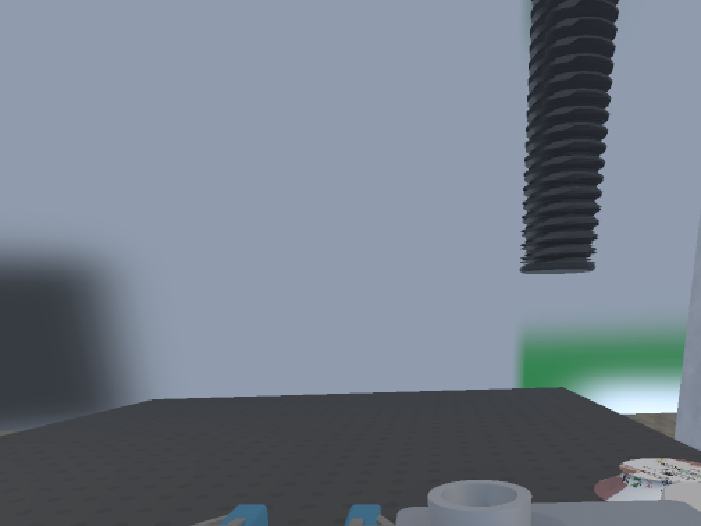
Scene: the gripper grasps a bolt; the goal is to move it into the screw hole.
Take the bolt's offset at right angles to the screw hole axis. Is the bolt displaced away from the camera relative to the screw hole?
Yes
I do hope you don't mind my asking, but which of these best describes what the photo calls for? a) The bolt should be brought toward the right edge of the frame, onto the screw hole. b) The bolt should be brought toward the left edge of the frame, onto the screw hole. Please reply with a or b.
b
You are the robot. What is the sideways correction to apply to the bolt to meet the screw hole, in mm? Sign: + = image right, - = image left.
-19.2 mm
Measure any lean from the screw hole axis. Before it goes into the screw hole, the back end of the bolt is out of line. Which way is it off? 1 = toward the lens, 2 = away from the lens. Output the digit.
1
